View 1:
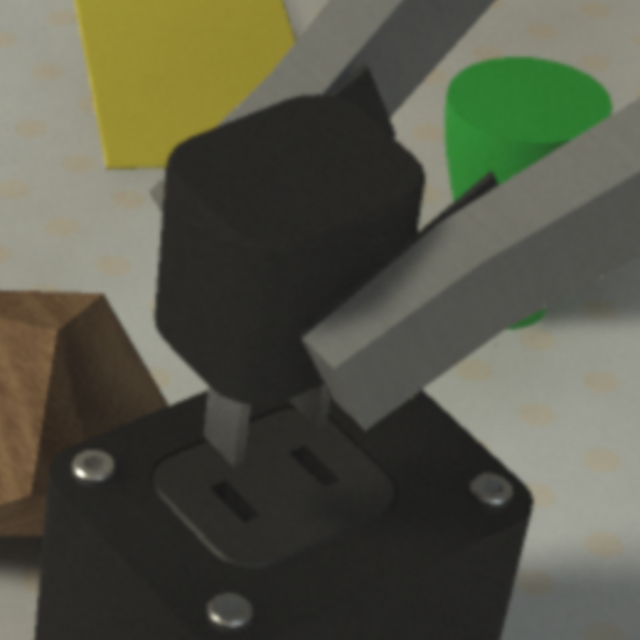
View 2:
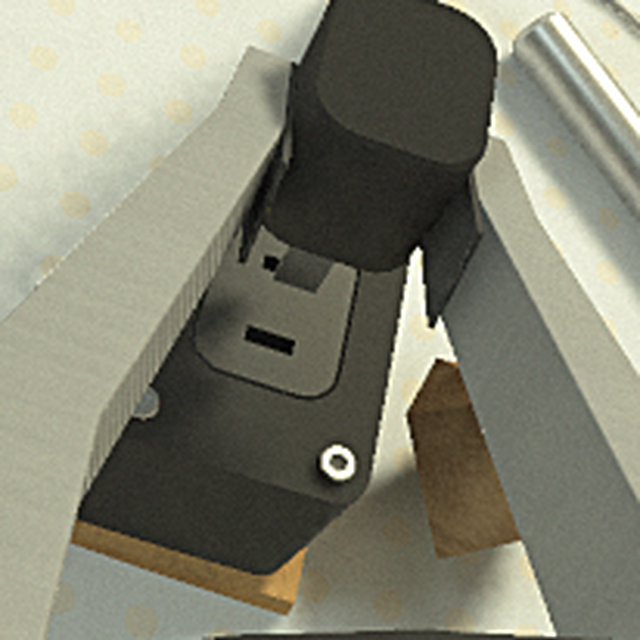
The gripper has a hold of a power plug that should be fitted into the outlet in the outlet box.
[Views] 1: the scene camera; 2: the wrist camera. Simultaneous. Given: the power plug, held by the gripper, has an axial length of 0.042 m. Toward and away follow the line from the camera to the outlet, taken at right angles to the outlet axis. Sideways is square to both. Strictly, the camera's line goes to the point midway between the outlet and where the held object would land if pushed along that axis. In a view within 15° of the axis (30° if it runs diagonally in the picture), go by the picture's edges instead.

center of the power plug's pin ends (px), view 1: (265, 432)
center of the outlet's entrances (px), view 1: (275, 483)
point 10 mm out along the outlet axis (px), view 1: (284, 425)
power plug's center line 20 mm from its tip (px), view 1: (279, 312)
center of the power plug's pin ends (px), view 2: (302, 247)
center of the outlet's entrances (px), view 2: (278, 304)
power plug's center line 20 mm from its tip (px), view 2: (348, 170)
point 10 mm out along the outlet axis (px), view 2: (299, 273)
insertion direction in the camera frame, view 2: [-0.32, 0.58, 0.75]
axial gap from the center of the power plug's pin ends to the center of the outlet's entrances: 11.1 mm
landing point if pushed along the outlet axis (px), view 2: (279, 282)
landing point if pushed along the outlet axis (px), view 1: (255, 496)

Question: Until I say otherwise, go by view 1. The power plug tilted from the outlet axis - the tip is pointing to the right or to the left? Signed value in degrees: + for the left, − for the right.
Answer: -1

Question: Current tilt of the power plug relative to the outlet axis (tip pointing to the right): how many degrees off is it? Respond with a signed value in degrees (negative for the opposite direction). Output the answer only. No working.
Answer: 1

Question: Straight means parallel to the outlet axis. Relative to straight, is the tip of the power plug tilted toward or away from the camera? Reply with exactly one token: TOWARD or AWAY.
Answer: AWAY

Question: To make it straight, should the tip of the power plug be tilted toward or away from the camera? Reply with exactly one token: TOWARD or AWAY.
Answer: TOWARD

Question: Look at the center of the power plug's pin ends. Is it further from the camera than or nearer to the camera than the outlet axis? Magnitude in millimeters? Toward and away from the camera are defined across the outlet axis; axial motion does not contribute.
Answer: 2.9 mm nearer

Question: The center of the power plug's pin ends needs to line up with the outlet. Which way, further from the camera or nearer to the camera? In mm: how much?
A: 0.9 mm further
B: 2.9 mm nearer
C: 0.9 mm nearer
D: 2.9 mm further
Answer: D
